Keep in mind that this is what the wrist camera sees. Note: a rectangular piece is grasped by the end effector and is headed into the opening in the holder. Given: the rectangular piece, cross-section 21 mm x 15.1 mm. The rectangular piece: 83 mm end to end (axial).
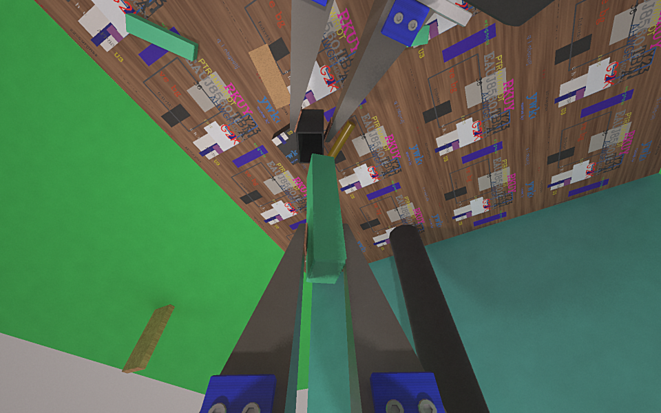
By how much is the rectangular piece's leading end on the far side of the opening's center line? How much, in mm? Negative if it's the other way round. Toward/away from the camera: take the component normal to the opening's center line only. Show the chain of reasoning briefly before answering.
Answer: Leading end at (319, 166), opening at (310, 148)
Gap along the axis ≈ 1.0 mm
Pushed straight in, it lands at (319, 166)
Its miss has a component of 16.8 px farther from the camera
Scale that way ≈ 1.27 px/mm
Offset = 16.8 / 1.27 = 13.2 mm
Answer: +13.2

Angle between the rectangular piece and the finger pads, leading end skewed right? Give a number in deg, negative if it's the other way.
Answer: -3

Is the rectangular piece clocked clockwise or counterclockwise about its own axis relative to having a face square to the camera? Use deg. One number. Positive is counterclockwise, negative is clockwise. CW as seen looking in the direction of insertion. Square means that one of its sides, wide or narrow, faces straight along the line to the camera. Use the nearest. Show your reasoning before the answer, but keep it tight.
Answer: Across its leading end, its midline runs from (310, 165) to (329, 168)
Square to the camera, that would run from (310, 167) to (329, 166)
So it's rolled about 14° clockwise
Answer: -14

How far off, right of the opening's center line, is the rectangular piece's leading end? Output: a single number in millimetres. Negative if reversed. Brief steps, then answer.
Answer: Leading end at (319, 166), opening at (310, 148)
Gap along the axis ≈ 1.0 mm
Pushed straight in, it lands at (319, 166)
Its miss has a component of 10.4 px right
Scale that way ≈ 1.45 px/mm
Offset = 10.4 / 1.45 = 7.2 mm
Answer: +7.2

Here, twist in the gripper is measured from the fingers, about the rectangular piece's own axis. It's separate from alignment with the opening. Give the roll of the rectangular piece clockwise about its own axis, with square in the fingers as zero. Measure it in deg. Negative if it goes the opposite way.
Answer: +12

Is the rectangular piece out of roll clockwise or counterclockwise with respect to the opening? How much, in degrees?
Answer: Clockwise, 12 degrees

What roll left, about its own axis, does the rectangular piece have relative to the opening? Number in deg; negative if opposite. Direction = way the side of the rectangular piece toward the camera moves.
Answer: -12

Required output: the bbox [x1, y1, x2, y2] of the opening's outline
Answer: [297, 133, 322, 162]

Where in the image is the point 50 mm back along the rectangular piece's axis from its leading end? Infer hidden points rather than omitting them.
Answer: (322, 219)

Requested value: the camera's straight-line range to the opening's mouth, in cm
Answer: 17.1 cm

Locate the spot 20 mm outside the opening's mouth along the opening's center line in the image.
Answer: (309, 164)

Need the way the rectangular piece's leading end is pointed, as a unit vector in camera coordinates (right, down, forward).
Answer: [-0.06, -0.71, 0.70]

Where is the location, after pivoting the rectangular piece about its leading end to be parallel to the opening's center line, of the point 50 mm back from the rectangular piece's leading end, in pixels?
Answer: (318, 216)
